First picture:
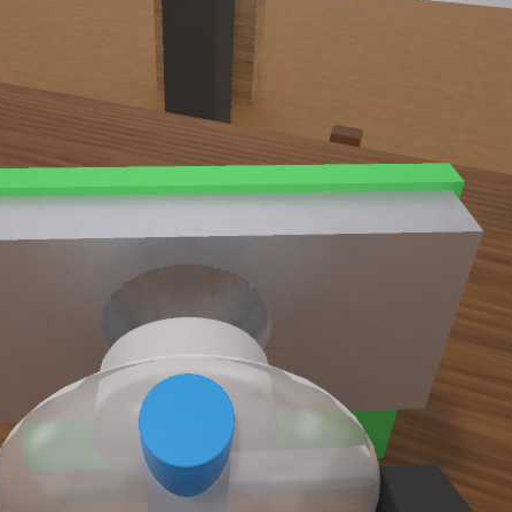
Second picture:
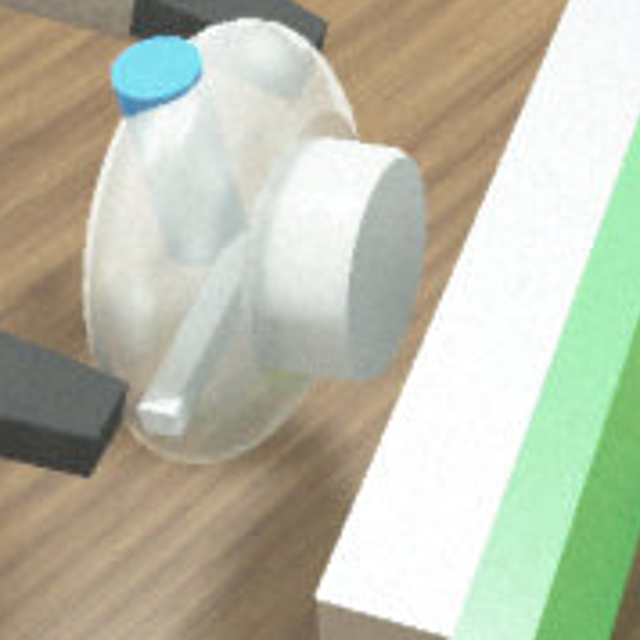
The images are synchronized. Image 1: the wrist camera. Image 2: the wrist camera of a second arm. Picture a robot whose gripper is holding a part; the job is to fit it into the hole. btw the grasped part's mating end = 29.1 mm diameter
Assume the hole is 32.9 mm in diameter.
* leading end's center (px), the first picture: (184, 366)
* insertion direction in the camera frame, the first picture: [-0.05, -0.51, 0.86]
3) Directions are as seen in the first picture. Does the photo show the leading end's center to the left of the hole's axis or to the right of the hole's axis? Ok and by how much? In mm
left, 0.3 mm
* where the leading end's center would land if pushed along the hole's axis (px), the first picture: (184, 313)
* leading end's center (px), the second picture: (388, 267)
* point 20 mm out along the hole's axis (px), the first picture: (187, 420)
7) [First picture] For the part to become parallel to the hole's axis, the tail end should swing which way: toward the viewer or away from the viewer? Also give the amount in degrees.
toward, 7°
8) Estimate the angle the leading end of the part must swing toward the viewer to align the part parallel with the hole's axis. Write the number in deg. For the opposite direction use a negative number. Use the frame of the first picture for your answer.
-7
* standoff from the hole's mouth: 12.6 mm
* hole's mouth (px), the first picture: (186, 329)
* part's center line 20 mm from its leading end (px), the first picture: (187, 488)
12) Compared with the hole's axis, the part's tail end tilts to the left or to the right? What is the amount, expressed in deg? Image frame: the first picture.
0°
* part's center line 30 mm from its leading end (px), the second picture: (166, 229)
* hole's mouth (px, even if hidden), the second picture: (484, 317)
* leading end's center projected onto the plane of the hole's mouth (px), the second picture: (486, 292)
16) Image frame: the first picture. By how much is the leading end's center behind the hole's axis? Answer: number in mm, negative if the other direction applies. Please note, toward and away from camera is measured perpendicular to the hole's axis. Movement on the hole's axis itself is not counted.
-4.6
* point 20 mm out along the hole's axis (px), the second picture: (331, 277)
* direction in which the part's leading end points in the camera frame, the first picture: [-0.05, -0.61, 0.79]
